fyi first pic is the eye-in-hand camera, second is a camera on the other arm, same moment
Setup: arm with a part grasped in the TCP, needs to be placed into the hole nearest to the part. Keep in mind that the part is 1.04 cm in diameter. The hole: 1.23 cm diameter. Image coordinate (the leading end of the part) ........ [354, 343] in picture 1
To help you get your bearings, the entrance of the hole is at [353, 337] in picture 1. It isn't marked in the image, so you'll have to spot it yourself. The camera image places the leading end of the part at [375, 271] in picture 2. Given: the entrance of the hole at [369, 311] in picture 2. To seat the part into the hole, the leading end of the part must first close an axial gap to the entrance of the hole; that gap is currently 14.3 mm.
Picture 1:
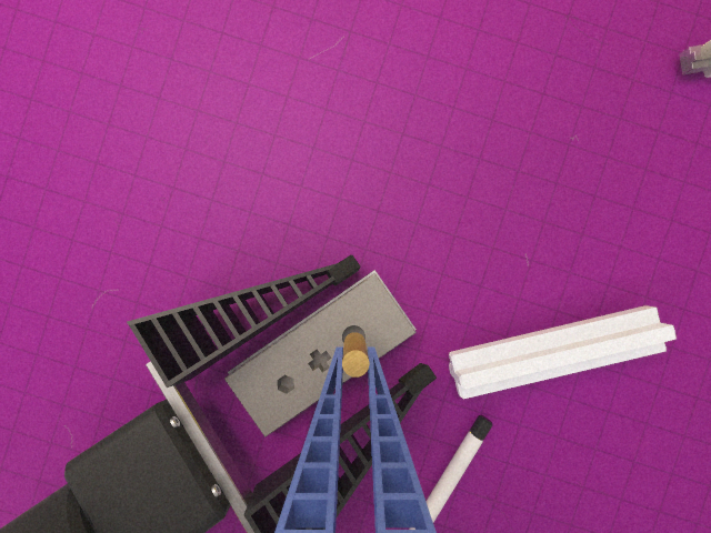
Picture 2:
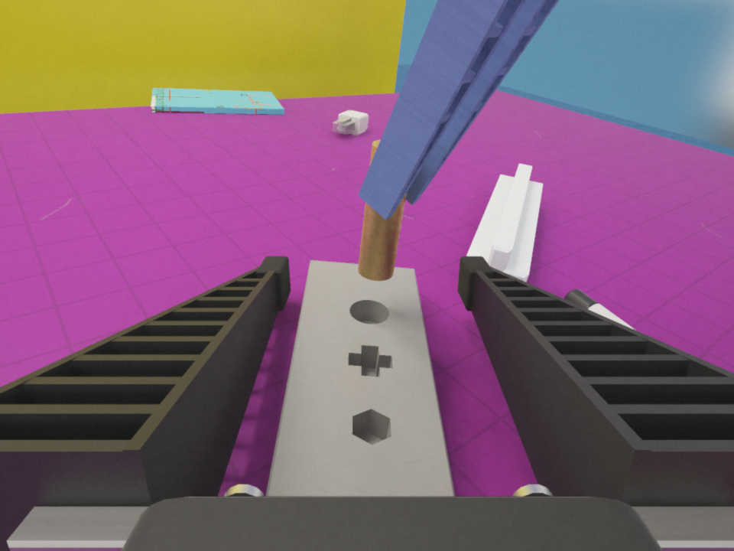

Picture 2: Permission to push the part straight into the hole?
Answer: Yes. It's lined up and straight, so push it straight in.
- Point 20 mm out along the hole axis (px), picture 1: [353, 345]
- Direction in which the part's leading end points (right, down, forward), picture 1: [-0.01, -0.01, 1.00]
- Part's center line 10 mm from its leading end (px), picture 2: [379, 240]
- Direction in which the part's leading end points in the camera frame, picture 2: [-0.11, 0.84, 0.53]
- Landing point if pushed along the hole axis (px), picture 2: [370, 310]
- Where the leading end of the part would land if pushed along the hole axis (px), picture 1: [354, 337]
